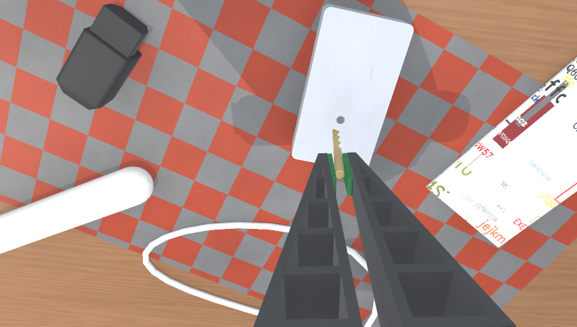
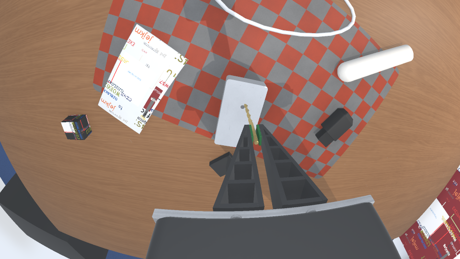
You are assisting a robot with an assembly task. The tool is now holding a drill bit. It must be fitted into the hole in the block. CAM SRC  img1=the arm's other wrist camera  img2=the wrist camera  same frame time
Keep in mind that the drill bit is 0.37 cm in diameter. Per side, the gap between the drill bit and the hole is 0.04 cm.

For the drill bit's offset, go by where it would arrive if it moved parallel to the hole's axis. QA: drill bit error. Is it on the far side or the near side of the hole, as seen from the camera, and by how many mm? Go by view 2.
Near side, 4.0 mm
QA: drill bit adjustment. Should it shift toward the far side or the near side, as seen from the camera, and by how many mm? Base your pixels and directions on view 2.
Far side, 4.0 mm
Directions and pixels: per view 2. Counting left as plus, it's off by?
-3.7 mm
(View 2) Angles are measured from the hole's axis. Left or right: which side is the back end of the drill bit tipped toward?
Right
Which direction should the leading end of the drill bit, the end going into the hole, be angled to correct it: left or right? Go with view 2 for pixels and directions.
right
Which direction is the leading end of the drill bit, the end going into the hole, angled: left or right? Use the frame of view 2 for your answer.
left
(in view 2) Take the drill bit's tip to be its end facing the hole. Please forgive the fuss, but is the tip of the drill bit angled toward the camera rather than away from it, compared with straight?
Yes
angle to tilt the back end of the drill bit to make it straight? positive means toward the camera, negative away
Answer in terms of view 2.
+7°
